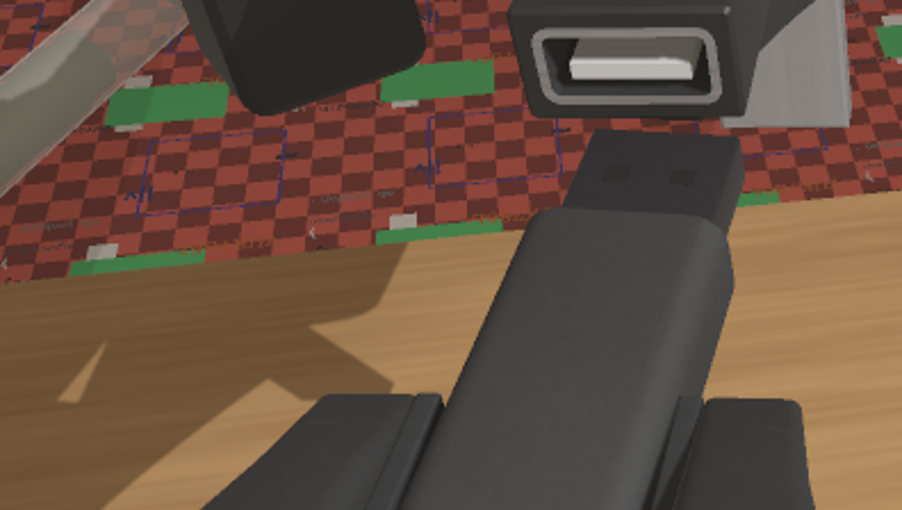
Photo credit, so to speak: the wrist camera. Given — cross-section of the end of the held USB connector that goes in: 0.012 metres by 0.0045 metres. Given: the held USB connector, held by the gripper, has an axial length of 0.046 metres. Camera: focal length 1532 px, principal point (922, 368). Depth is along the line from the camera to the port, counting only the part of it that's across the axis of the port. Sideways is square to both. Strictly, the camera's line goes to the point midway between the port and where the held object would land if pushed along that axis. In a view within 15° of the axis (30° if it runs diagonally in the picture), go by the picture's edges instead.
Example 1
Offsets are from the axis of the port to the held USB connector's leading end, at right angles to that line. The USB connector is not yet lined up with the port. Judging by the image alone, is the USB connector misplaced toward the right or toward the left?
Toward the right
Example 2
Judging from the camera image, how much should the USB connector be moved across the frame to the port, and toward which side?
5 mm toward the left
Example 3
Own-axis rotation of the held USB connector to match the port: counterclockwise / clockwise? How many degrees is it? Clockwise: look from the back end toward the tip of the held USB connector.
Counterclockwise, 1°
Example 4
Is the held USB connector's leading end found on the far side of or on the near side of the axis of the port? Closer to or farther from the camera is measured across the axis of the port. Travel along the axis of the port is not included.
Far side
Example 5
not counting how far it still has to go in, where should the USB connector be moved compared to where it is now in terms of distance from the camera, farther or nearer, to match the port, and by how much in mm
nearer, 6 mm
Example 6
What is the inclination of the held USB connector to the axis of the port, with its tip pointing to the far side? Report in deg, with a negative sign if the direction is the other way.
-5
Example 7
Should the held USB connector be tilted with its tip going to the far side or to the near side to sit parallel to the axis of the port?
Far side
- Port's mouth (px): (627, 66)
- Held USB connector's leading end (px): (670, 152)
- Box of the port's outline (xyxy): [540, 36, 713, 96]
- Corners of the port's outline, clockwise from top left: (540, 37), (704, 36), (713, 95), (553, 96)
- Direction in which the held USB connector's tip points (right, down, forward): [0.12, -0.72, 0.69]
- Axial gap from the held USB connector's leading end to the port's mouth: 1 mm
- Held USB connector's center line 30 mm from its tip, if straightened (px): (599, 412)
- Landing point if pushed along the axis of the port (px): (672, 147)
